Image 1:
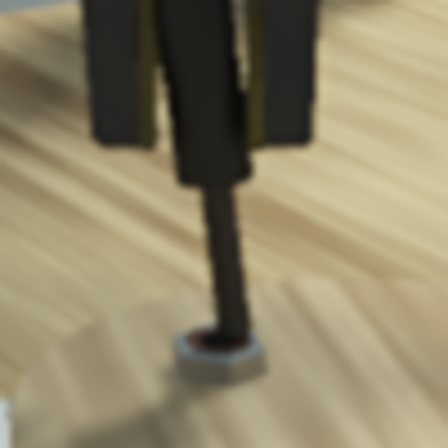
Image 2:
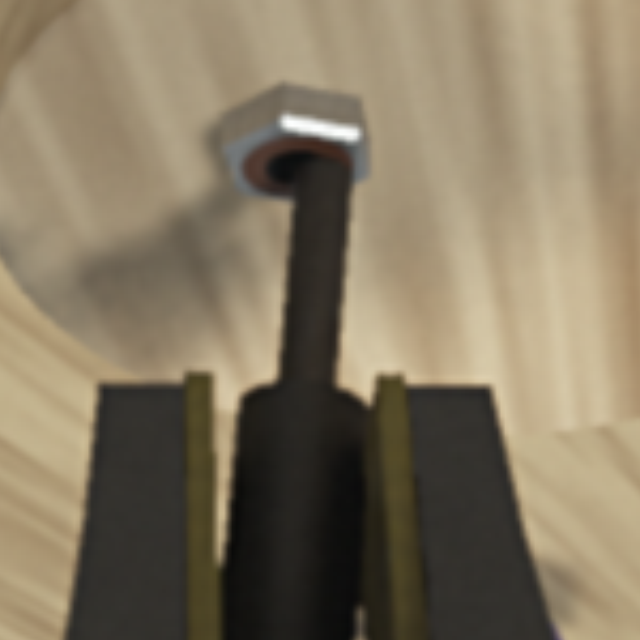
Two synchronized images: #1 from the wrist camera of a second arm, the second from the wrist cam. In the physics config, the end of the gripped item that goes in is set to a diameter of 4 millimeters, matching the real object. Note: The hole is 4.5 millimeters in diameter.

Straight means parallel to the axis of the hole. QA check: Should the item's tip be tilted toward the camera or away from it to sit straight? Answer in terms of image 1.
The tip should be tilted 2° toward the camera.

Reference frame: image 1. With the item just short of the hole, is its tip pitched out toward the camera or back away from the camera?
Back away from the camera

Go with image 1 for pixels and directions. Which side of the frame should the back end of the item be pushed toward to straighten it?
Right

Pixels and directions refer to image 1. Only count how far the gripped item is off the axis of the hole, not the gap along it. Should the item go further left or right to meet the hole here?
left

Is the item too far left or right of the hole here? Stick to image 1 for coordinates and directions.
right
